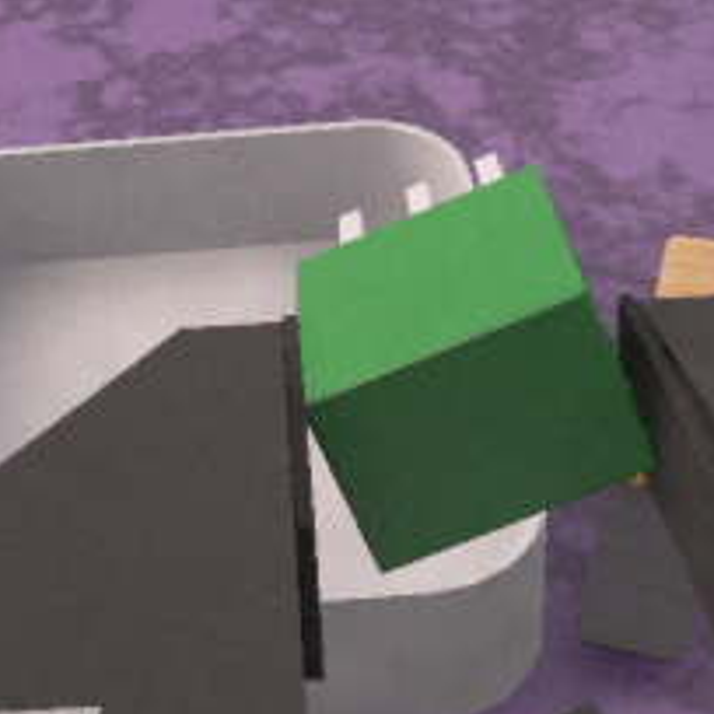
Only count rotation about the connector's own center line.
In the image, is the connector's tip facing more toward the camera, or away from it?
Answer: away
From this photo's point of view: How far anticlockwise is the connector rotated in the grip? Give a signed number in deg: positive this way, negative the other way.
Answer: 21
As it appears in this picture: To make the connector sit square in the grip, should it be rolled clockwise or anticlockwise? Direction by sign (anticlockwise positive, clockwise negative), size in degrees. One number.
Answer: -21
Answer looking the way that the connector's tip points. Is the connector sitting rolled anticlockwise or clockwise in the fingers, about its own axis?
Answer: anticlockwise
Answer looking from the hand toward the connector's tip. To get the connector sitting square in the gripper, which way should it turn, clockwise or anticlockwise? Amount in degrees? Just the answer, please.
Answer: clockwise, 21°
